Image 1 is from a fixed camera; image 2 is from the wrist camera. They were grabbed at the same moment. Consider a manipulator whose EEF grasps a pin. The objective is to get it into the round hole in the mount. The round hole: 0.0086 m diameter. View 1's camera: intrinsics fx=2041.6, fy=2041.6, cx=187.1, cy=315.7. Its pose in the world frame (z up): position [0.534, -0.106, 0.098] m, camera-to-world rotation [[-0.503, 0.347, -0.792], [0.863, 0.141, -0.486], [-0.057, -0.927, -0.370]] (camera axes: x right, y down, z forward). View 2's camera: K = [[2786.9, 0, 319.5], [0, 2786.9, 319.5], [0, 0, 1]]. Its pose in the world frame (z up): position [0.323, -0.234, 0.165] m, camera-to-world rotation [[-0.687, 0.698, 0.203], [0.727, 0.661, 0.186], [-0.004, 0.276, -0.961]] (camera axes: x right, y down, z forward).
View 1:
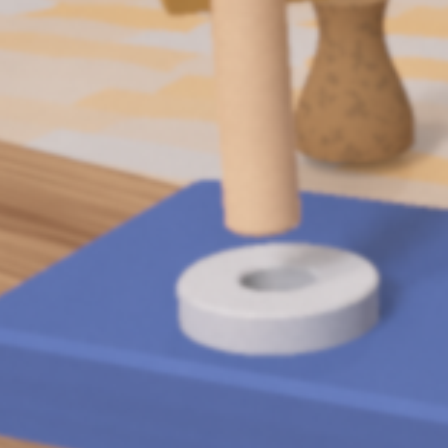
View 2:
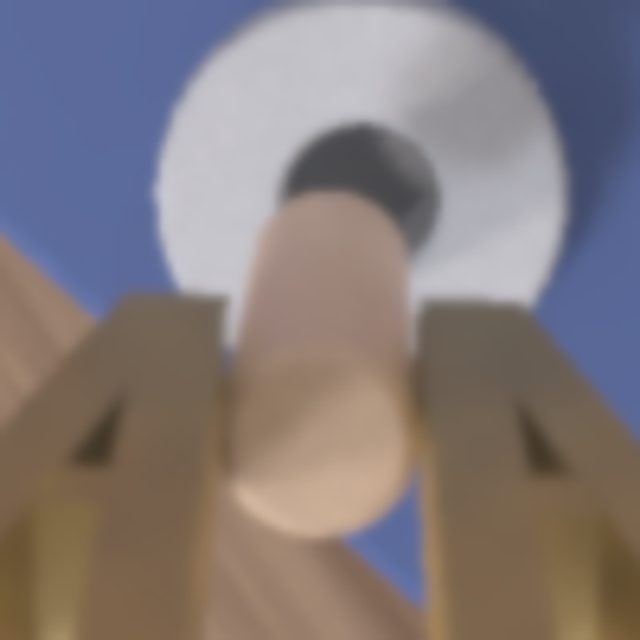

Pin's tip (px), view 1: (264, 226)
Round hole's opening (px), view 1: (277, 277)
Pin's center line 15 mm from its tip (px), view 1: (254, 92)
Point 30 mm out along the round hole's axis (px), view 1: (266, 12)
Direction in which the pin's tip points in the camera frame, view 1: [0.08, 0.94, 0.33]
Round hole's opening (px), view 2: (362, 201)
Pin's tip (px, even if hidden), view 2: (329, 265)
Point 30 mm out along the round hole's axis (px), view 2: (369, 361)
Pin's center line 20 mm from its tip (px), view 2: (324, 358)
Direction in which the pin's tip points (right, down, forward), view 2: [0.02, -0.23, 0.97]
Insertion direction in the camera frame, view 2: [0.00, -0.28, 0.96]
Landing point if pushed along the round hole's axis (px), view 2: (329, 234)
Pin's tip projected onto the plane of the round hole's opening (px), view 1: (266, 284)
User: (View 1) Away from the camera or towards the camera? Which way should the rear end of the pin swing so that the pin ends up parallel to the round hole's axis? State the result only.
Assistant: Towards
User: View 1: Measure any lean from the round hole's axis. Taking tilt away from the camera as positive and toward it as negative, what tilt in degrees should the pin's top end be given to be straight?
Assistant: -3°
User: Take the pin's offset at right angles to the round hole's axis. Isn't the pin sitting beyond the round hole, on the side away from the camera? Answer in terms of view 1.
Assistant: No
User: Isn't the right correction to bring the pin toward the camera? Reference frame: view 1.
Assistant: No
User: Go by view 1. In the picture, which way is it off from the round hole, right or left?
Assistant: left
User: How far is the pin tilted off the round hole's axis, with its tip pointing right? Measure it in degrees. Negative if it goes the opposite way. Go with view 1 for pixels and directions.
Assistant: +1
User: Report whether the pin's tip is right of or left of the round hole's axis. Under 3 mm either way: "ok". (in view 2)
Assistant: ok
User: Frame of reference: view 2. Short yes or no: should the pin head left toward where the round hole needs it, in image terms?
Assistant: No
